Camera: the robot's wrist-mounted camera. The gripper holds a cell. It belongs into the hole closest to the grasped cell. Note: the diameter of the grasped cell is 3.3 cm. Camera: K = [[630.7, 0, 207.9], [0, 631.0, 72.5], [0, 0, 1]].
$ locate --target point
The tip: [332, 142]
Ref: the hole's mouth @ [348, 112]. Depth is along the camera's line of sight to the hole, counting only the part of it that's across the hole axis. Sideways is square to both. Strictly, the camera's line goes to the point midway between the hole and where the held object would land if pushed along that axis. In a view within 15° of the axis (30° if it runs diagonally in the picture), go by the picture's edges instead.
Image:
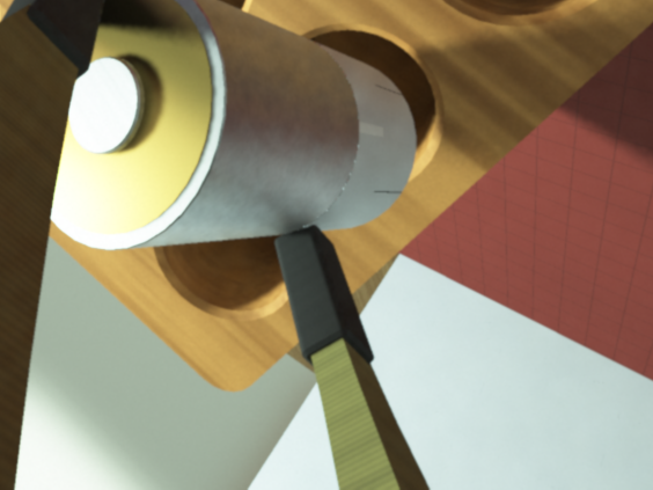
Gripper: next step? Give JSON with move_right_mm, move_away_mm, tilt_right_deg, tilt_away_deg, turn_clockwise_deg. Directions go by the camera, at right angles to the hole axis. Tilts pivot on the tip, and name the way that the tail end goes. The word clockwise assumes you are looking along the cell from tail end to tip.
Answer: {"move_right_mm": -0.1, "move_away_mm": -2.1, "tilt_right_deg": 24, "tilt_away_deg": 15, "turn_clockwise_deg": 0}
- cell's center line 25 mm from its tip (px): [266, 131]
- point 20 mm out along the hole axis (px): [329, 146]
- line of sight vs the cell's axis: 25°
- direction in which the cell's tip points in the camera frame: [0.59, 0.16, 0.79]
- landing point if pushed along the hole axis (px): [344, 120]
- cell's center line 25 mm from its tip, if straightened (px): [301, 198]
